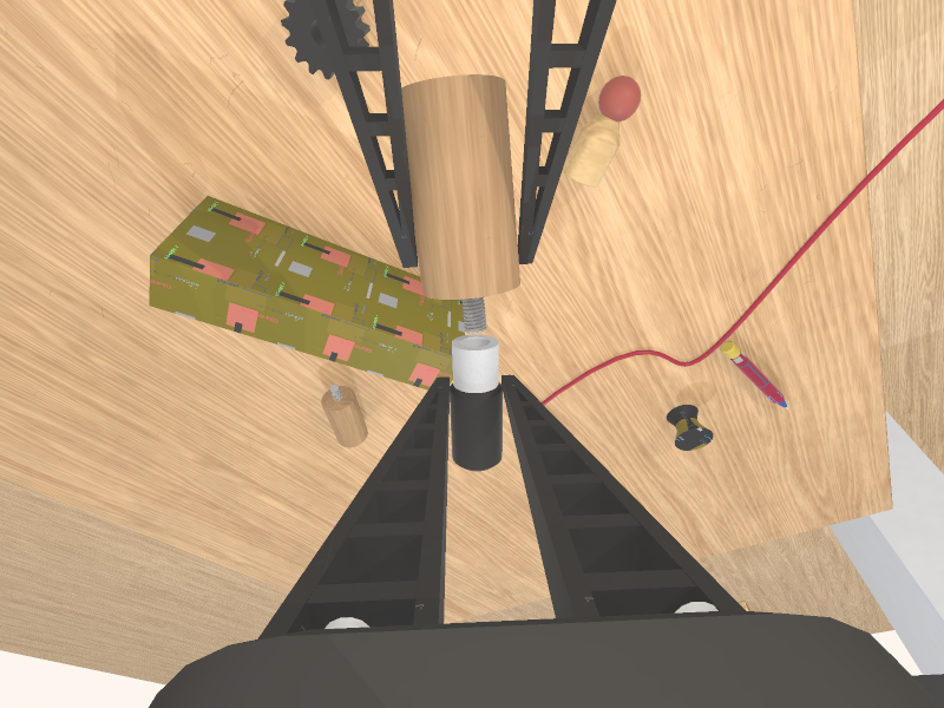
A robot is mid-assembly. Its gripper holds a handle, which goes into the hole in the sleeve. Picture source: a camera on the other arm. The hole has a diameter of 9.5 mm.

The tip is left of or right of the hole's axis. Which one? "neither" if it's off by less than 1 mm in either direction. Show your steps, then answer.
Tip at [475, 329], hole at [475, 342]
Gap along the axis ≈ 4.6 mm
Pushed straight in, it lands at [476, 342]
Its miss has a component of 0.8 px right
Scale that way ≈ 2.89 px/mm
Offset = 0.8 / 2.89 = 0.3 mm
Final answer: neither
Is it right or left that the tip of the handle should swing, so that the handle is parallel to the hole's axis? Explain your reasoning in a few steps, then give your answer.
Tip at [475, 329]
50 mm back along its center line: [459, 173]
If it were straight, that would be at [473, 172]
The difference has a component of 14.0 px left
At about 3.29 px/mm, that's 14.0 / 3.29 = 4.3 mm
Its tail end leans asin(4.3 / 50) = 5° that way, so its tip points right
Final answer: Left
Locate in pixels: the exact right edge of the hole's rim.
[488, 341]
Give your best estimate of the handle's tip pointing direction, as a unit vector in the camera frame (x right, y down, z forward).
[0.10, 0.94, 0.34]
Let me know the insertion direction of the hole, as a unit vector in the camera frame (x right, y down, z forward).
[0.02, 0.93, 0.37]
